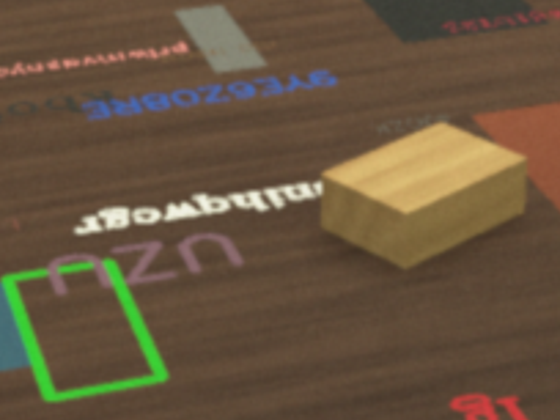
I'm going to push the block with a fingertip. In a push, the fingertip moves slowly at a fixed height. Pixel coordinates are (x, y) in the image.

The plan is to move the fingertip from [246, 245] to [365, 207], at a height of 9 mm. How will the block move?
It slides along with almost no turn.
